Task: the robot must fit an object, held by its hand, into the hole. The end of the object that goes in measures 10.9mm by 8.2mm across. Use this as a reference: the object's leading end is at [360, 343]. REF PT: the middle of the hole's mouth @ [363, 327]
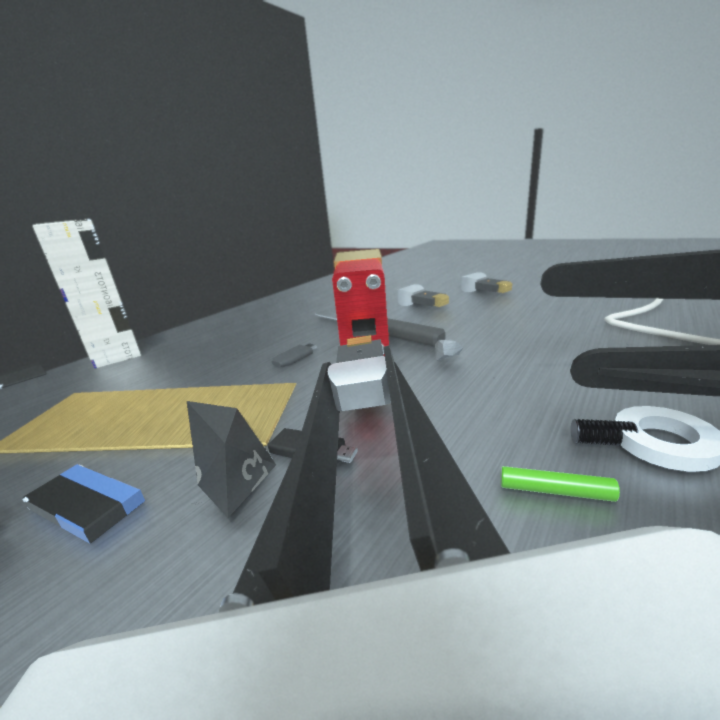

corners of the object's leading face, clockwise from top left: [351, 338], [368, 335], [370, 347], [353, 350]
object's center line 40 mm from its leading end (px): [361, 382]
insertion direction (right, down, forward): [-0.01, -0.42, 0.91]
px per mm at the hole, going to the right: 2.0
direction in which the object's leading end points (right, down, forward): [-0.01, -0.42, 0.91]
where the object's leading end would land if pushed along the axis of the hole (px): [360, 335]

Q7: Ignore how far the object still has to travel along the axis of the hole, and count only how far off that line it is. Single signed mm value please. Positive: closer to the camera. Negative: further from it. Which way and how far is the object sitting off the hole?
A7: -4.2

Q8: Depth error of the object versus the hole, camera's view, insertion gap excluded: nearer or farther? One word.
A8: farther

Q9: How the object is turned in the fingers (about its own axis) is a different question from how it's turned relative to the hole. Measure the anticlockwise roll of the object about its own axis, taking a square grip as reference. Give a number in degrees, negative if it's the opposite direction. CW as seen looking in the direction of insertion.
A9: -7

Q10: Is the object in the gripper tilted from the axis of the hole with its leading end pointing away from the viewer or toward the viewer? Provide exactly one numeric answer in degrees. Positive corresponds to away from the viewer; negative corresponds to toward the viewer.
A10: 0

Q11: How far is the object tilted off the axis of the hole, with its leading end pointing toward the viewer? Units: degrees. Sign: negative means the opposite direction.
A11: 0

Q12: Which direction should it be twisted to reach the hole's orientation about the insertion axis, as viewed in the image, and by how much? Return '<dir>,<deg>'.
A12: clockwise,4

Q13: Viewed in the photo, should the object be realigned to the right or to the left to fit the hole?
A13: Right

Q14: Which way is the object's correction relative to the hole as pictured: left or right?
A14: Right
